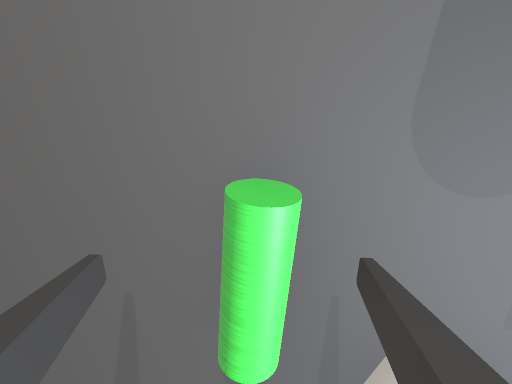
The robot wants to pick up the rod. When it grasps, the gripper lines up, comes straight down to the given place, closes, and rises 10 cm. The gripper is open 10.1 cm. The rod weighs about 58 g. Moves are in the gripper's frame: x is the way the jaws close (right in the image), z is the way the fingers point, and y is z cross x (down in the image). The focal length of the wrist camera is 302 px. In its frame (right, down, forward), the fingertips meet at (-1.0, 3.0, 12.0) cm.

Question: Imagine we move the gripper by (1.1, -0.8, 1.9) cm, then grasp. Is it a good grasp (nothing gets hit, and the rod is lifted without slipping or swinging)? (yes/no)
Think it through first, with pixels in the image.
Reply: Open fingertips: (145, 226) and (372, 229)
Their height above the table: 0.7 cm
Way in: clear.
The fingers overlap it by 2.4 cm from their tips.
Width at the pads: 3.1 cm
Once gripped, the pads press on it head-on.
Weight: about 58 g
Center of mass: (254, 283), 2.3 cm horizontally from the middle of where it's gripped
The pads can hold that.
Answer: yes

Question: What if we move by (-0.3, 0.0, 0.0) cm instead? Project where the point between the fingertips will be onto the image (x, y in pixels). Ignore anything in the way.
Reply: (222, 268)
